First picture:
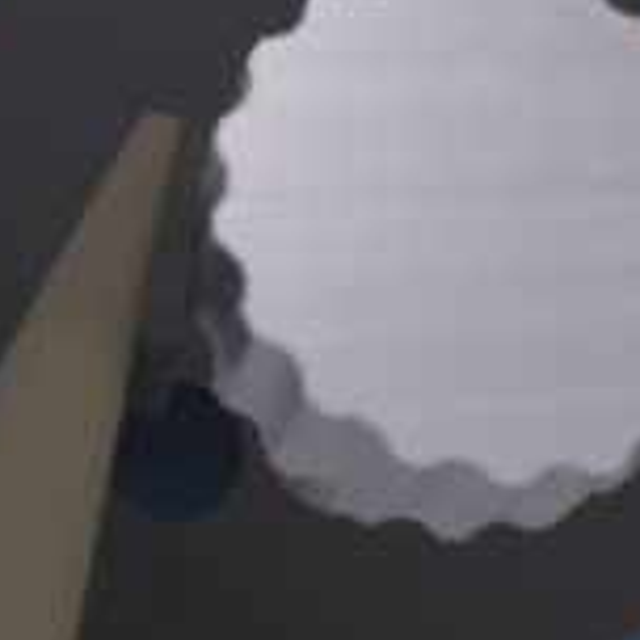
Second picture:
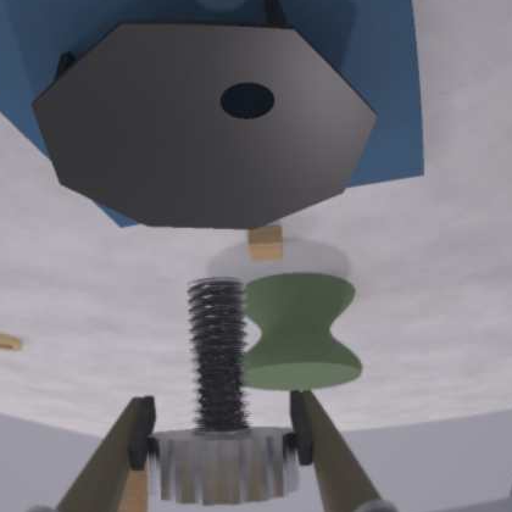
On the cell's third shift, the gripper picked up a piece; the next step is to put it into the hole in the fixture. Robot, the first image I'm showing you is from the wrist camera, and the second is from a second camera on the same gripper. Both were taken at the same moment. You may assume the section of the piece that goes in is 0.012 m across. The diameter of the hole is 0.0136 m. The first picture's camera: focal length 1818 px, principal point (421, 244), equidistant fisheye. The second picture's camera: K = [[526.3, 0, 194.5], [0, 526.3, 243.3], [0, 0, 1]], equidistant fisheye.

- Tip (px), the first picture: (343, 435)
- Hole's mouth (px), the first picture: (173, 450)
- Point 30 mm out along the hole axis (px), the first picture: (212, 424)
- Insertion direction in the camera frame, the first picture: [-0.24, 0.18, 0.95]
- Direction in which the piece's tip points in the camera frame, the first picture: [-0.23, 0.38, 0.90]
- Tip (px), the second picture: (216, 283)
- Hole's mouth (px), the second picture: (247, 101)
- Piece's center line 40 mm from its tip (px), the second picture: (223, 486)
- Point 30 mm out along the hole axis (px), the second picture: (251, 205)
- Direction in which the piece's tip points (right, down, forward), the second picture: [-0.03, -0.96, 0.27]
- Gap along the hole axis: 48 mm
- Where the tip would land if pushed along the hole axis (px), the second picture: (218, 100)
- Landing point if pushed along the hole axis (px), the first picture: (244, 473)
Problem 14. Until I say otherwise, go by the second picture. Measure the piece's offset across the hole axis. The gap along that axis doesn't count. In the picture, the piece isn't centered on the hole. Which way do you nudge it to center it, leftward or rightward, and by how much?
Rightward, 7 mm
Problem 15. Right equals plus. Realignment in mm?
7 mm
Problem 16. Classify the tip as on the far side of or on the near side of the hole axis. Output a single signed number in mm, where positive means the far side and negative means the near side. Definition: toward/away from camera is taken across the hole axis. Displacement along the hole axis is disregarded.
-1
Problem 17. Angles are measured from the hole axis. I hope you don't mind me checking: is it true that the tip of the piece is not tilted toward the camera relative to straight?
No
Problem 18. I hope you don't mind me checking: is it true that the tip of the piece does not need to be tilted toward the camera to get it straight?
Yes
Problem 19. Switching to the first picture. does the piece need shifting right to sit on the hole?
no
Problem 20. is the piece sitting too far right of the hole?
yes
